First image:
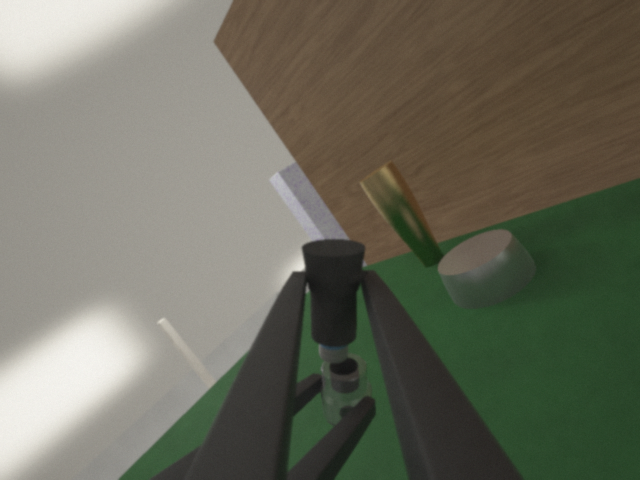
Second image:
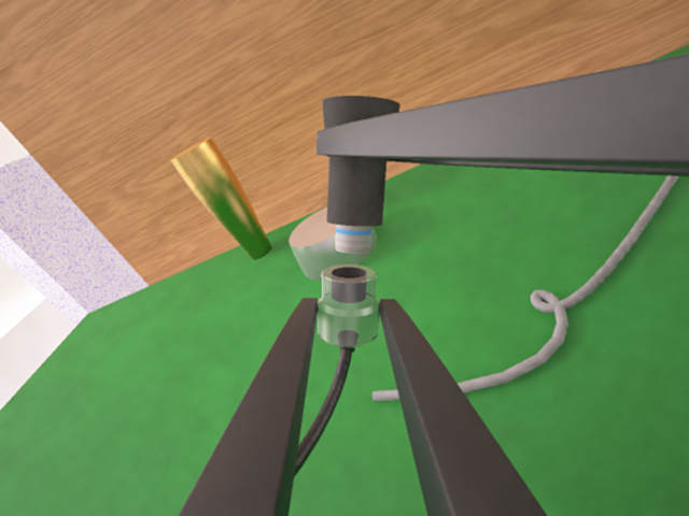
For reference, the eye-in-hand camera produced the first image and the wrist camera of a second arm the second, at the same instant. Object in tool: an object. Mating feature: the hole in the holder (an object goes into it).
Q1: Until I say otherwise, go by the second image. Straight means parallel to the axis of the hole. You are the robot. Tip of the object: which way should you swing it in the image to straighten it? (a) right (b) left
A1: a
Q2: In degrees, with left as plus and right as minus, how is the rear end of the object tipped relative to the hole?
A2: -2°
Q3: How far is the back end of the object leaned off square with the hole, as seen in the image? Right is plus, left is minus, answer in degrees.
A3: 2°
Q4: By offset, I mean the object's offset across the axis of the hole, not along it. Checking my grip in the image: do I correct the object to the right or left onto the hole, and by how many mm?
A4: Left, 1.1 mm
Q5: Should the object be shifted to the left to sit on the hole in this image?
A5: Yes
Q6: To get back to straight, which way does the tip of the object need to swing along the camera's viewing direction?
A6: Away from the camera
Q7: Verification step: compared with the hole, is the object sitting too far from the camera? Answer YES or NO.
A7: NO
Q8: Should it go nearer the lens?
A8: No
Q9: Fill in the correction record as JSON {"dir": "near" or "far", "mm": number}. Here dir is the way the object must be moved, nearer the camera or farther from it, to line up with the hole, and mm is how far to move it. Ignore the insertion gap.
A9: {"dir": "far", "mm": 6.7}
